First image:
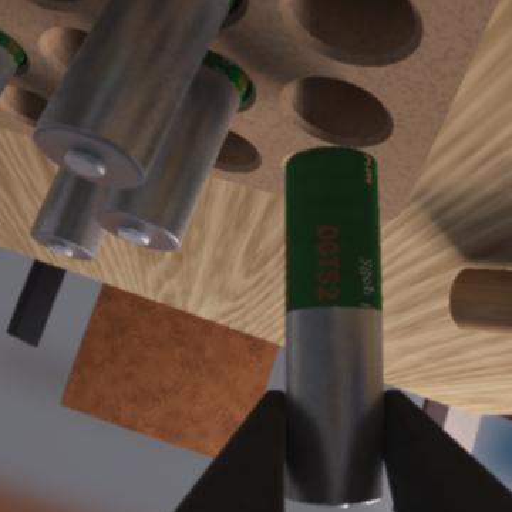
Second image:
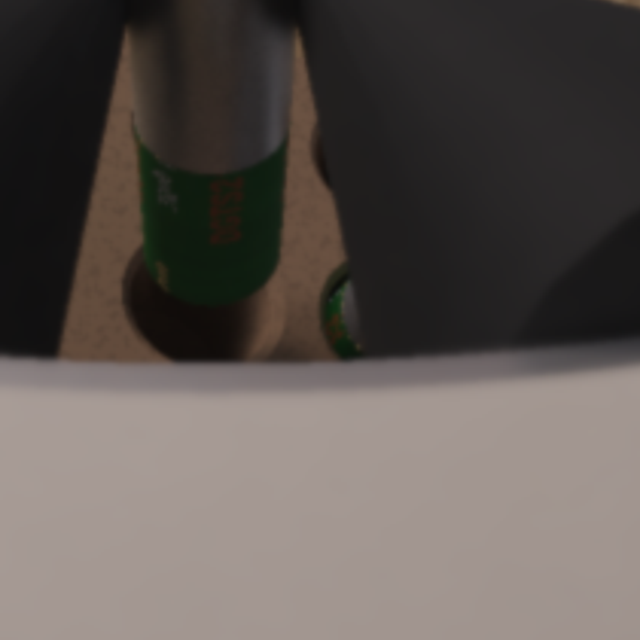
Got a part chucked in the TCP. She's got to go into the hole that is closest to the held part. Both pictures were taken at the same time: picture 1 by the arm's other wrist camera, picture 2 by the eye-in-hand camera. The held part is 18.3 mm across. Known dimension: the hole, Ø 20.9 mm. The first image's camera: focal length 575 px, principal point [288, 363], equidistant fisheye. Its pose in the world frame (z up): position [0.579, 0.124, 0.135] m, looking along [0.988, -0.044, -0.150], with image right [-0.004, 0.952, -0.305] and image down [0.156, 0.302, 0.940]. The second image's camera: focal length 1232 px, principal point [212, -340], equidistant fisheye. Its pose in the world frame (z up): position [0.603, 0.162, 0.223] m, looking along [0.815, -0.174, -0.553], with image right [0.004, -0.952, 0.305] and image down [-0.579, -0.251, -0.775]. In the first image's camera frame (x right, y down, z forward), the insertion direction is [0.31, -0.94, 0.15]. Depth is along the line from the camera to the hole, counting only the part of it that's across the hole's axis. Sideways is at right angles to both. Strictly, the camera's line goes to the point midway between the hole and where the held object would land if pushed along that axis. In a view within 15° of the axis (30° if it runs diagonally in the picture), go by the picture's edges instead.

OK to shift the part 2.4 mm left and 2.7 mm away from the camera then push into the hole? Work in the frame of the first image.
Not yet. That move goes the wrong way. Swing the part's rear end 18° left and 4° towards the camera, pivoting on its tip. Shift the part 2.4 mm left and 2.7 mm towards the camera. Then slide it straight in.
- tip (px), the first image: [331, 164]
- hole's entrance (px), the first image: [335, 114]
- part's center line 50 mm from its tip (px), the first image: [334, 418]
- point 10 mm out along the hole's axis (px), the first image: [322, 153]
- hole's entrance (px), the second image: [204, 300]
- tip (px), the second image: [212, 250]
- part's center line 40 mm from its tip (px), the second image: [212, 59]
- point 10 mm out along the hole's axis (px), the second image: [227, 271]
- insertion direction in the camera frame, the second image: [-0.31, 0.78, 0.55]
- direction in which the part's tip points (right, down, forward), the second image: [0.00, 0.86, 0.50]
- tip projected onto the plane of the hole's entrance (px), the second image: [190, 280]
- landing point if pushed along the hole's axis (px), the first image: [344, 124]
